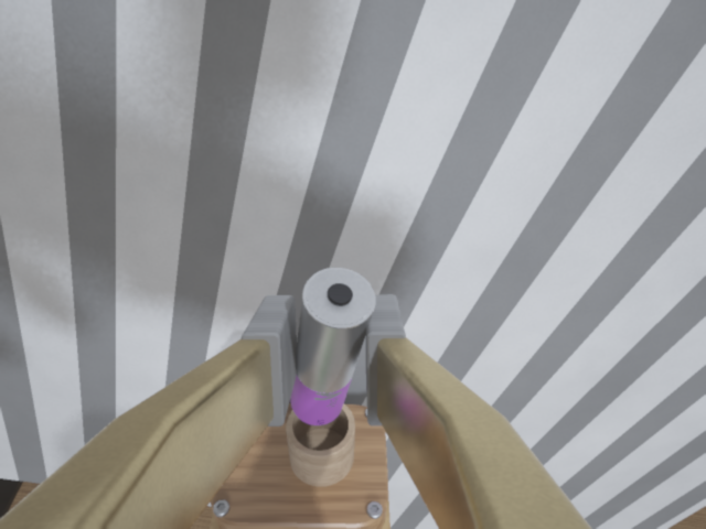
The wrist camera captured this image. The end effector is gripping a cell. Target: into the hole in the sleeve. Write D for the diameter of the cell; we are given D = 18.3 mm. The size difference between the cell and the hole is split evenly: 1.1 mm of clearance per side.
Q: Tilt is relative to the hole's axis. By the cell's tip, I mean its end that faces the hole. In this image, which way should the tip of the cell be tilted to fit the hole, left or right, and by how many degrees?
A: Right, 6 degrees

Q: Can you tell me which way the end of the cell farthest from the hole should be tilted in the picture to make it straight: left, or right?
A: Left

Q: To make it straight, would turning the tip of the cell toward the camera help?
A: Yes

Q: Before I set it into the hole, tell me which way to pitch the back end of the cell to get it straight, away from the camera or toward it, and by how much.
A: Away from the camera by 13°

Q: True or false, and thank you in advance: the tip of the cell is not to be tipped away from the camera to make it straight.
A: True

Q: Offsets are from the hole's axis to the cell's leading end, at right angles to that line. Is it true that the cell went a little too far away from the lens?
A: Yes

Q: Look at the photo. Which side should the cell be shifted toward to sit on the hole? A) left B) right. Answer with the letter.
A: B

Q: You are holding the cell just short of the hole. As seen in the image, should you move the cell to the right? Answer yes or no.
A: Yes

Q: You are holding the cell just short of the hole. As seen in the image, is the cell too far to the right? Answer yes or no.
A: No
